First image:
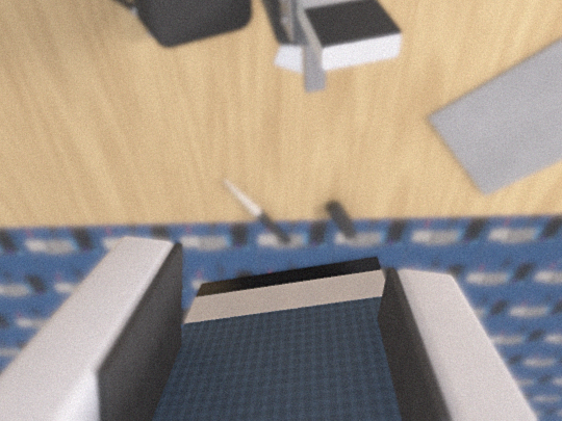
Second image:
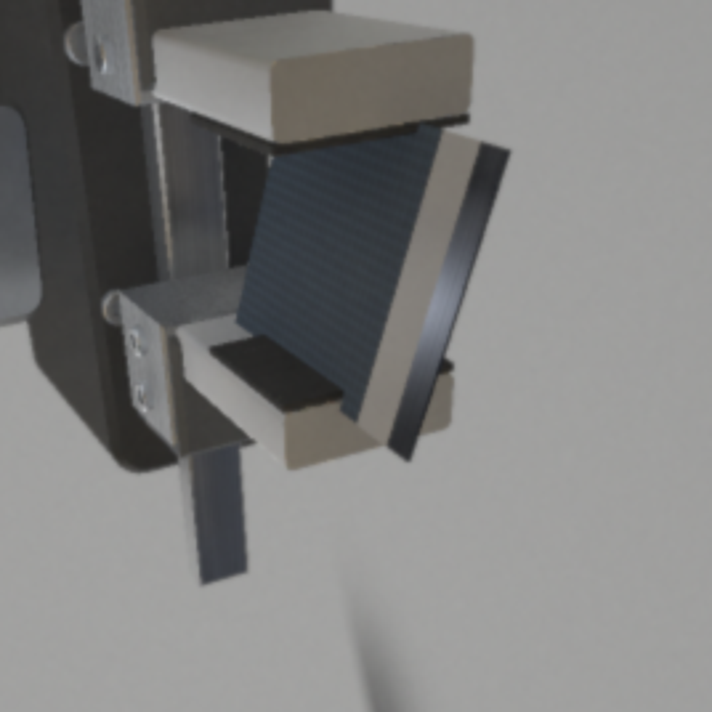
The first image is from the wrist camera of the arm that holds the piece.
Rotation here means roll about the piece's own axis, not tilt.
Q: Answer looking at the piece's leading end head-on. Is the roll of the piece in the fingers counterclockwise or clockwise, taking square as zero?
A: clockwise
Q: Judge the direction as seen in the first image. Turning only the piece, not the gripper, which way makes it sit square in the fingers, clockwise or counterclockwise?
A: clockwise
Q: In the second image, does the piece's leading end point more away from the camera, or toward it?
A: toward
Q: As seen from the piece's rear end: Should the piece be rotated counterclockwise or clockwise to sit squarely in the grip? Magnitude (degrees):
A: clockwise, 18°
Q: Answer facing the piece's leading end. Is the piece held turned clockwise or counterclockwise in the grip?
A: clockwise
